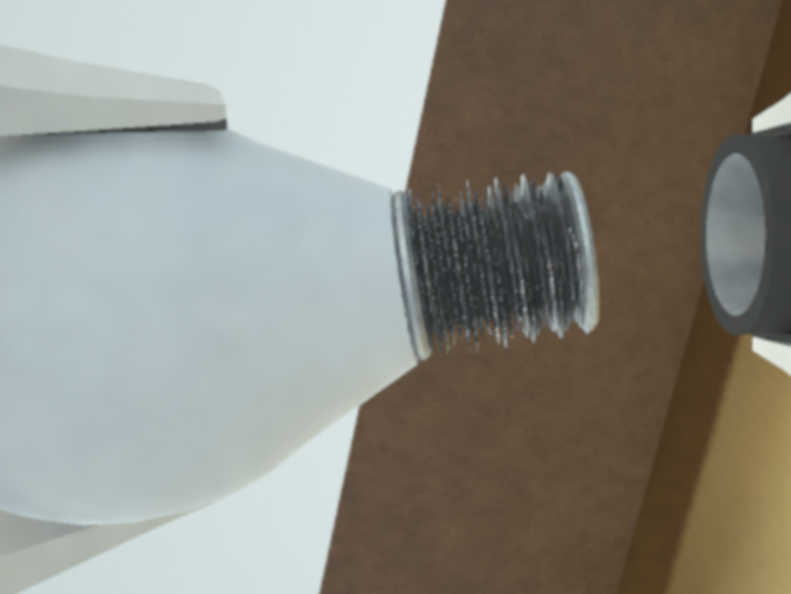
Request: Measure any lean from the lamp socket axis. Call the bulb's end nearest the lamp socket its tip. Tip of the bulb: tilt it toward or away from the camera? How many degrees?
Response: Away, 4°
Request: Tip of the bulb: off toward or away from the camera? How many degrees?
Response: Toward, 4°
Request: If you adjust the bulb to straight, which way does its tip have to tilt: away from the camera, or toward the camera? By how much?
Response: Away from the camera, 4 degrees
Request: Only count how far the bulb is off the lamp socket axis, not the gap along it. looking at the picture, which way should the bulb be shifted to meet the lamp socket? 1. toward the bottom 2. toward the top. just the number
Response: 2
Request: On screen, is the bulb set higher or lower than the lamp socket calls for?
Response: lower
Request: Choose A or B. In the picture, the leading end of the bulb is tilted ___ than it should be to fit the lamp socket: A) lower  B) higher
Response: B
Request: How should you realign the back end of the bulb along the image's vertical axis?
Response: Tilt it up
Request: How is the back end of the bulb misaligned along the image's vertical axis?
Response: Tilted down
